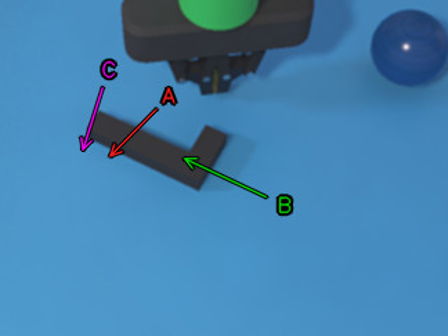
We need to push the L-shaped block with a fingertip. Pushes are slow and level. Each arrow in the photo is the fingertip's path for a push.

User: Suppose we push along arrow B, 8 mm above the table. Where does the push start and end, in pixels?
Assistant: From (266, 197) to (184, 158)

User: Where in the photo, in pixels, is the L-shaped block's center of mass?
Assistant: (161, 149)

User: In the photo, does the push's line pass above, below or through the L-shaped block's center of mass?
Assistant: Through it

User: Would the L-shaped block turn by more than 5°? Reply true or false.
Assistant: false
